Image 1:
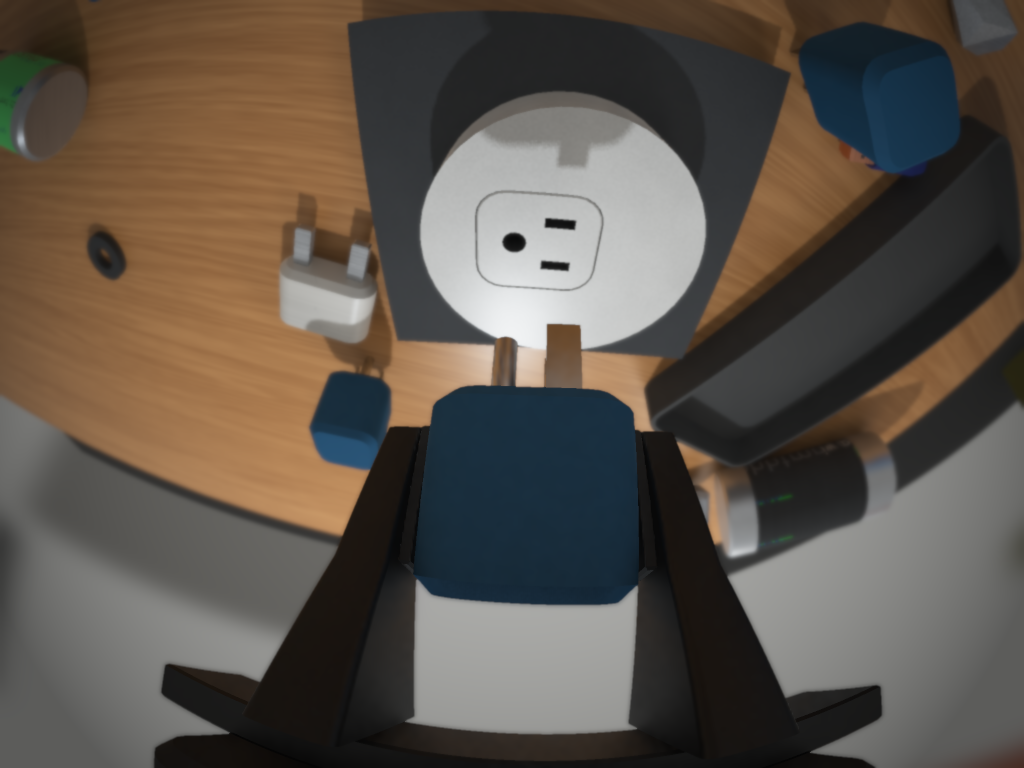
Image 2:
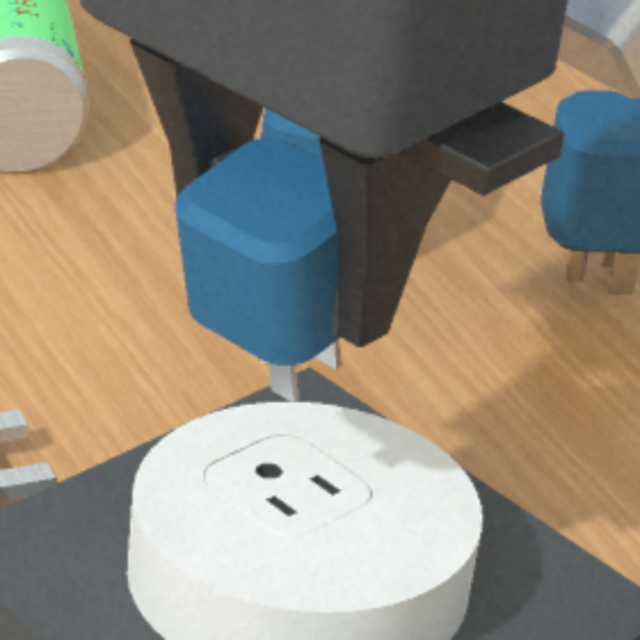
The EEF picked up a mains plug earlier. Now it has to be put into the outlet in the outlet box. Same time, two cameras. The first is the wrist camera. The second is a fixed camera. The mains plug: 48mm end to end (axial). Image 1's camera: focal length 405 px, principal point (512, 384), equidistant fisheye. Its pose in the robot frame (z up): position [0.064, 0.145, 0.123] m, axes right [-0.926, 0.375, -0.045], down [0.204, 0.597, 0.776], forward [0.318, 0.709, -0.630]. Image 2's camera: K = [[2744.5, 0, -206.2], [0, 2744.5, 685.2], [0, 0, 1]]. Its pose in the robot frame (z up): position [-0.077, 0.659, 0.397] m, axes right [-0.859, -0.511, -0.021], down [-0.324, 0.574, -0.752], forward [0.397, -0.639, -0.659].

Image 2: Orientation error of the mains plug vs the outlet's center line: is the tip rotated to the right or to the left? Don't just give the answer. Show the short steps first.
Tip at (288, 368)
30 mm back along its center line: (277, 260)
If it were straight, that would be at (303, 246)
The difference has a component of 23.5 px to the left
At about 5.01 px/mm, that's 23.5 / 5.01 = 4.7 mm
Its tail end leans asin(4.7 / 30) = 9° that way, so its tip points to the right
So: right
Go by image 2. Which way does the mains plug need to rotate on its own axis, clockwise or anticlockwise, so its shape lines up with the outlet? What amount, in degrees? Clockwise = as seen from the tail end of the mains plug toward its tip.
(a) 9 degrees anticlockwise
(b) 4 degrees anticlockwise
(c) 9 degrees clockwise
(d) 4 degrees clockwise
d
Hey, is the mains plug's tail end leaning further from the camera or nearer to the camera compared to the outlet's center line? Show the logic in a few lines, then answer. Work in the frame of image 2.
Tip at (288, 368)
30 mm back along its center line: (277, 260)
If it were straight, that would be at (303, 246)
The difference has a component of 12.9 px nearer to the camera
At about 2.66 px/mm, that's 12.9 / 2.66 = 4.8 mm
Its tail end leans asin(4.8 / 30) = 9° that way, so its tip points further from the camera
So: nearer
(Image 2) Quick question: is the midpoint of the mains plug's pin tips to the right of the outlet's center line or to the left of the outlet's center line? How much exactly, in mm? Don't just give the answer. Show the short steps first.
Tip at (288, 368), outlet at (287, 484)
Gap along the axis ≈ 31.7 mm
Pushed straight in, it lands at (274, 489)
Its miss has a component of 12.1 px to the left
Scale that way ≈ 4.66 px/mm
Offset = 12.1 / 4.66 = 2.6 mm
So: left, 2.6 mm
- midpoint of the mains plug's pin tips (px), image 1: (535, 342)
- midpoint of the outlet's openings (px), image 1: (537, 244)
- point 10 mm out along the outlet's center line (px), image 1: (537, 265)
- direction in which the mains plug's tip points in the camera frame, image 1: [0.05, -0.90, 0.44]
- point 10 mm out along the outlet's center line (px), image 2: (291, 446)
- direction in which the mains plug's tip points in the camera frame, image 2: [0.21, 0.65, 0.73]
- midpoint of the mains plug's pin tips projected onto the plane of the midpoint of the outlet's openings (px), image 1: (535, 255)
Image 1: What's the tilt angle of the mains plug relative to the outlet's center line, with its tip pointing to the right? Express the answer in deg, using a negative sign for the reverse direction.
+1
